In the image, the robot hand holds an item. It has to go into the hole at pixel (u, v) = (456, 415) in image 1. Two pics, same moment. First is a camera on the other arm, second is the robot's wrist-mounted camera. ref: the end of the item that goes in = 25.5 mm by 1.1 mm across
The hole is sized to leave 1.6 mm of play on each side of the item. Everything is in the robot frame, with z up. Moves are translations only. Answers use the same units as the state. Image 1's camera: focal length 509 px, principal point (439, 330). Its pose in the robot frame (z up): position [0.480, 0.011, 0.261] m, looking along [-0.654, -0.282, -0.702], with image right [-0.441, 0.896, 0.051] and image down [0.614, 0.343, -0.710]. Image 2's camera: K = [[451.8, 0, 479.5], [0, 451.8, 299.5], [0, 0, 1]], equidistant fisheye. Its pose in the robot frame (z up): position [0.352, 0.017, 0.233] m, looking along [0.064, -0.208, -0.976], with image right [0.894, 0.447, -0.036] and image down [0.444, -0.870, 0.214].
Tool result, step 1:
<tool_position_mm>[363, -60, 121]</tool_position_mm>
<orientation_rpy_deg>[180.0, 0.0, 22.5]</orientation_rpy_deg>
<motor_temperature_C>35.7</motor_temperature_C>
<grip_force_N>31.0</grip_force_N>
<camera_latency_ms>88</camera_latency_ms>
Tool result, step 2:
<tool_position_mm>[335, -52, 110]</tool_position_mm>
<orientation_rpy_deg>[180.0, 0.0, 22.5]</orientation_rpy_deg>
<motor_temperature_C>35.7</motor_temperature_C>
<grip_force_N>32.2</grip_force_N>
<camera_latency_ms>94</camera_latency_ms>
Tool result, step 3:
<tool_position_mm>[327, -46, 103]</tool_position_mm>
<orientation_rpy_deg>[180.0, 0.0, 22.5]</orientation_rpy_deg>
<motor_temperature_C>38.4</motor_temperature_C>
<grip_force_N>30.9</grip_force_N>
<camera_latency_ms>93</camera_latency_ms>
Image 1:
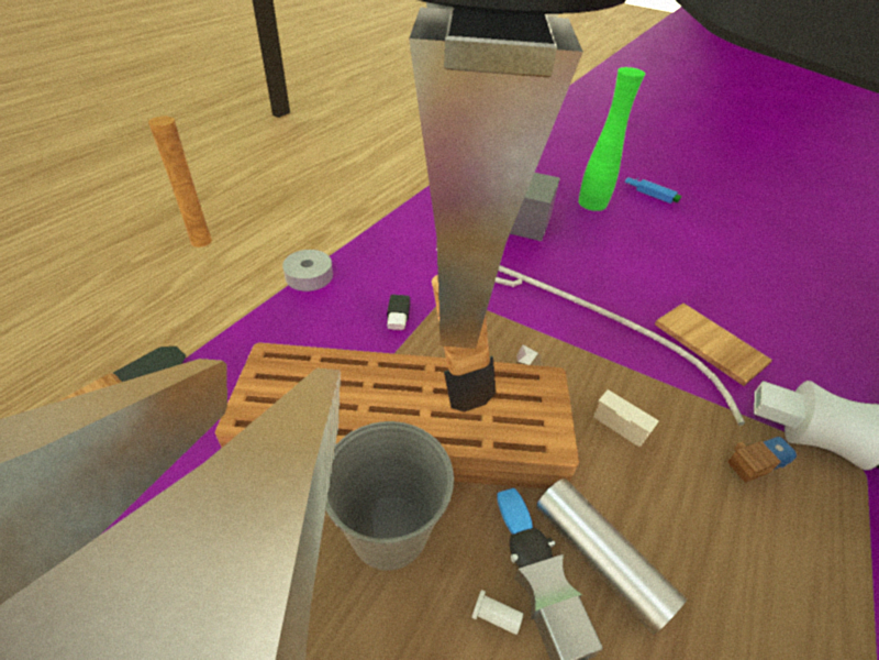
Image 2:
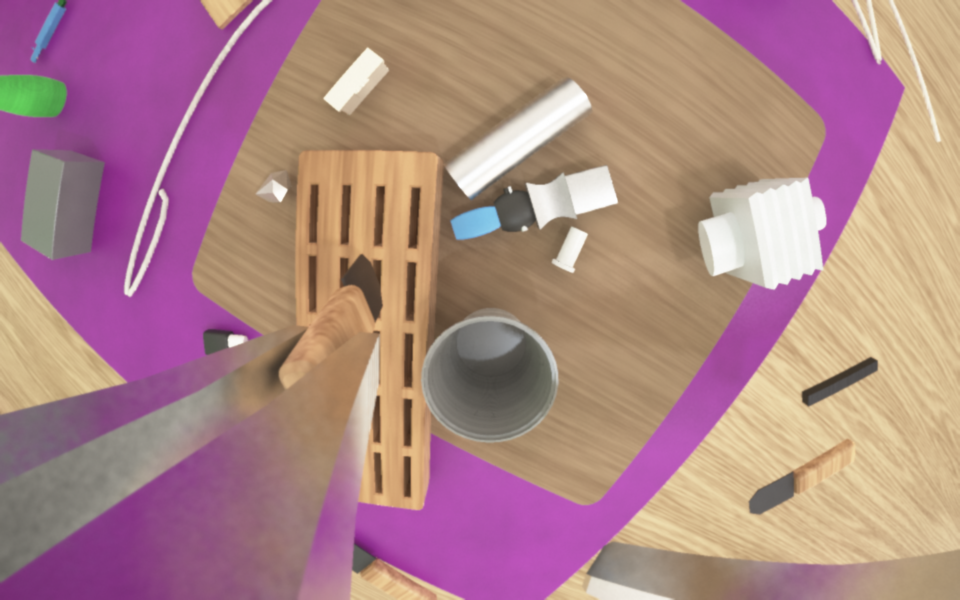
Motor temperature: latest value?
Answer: 38.4 C
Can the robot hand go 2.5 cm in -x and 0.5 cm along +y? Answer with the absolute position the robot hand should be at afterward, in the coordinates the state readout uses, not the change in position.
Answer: [302, -41, 103]
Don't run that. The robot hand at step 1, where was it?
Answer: [363, -60, 121]
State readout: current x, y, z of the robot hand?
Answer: [327, -46, 103]
